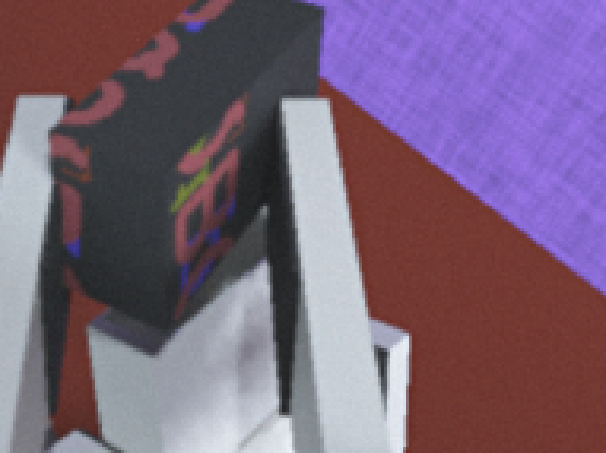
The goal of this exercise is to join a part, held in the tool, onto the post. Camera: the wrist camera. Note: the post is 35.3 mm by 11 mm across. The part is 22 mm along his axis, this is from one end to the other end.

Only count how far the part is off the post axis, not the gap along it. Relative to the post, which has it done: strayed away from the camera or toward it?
toward

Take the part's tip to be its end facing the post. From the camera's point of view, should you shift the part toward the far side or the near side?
The far side

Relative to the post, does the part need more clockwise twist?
Yes.

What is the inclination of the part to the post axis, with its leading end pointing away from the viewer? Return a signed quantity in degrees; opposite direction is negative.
9.3

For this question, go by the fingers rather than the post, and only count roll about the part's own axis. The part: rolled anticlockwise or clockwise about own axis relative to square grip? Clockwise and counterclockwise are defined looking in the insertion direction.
clockwise

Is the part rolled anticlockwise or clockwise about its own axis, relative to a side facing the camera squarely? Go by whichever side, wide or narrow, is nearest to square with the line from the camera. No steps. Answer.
clockwise

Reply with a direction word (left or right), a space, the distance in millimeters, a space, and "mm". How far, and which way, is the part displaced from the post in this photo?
left 1.1 mm

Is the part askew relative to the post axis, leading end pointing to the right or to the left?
left

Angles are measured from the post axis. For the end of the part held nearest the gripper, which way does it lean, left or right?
right
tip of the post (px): (209, 267)
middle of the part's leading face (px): (194, 209)
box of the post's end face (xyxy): [86, 195, 318, 357]
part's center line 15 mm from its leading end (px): (197, 113)
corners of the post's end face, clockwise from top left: (86, 324), (255, 195), (318, 217), (152, 357)
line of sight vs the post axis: 55.2 degrees

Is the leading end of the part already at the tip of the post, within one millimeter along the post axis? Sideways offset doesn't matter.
no
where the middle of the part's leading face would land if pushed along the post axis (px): (202, 284)
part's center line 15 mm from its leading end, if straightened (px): (184, 103)
